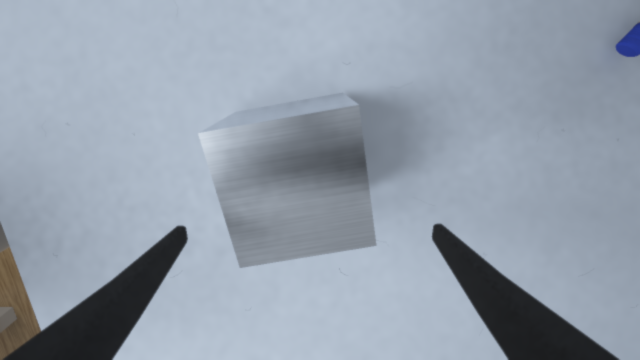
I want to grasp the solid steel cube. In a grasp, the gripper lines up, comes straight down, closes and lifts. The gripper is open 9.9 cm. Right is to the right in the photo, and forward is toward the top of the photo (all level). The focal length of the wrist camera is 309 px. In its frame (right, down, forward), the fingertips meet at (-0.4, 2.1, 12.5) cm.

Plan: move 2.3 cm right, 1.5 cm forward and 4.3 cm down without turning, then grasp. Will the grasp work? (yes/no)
no

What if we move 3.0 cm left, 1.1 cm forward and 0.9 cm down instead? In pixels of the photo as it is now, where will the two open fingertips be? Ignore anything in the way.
(117, 198) and (357, 197)
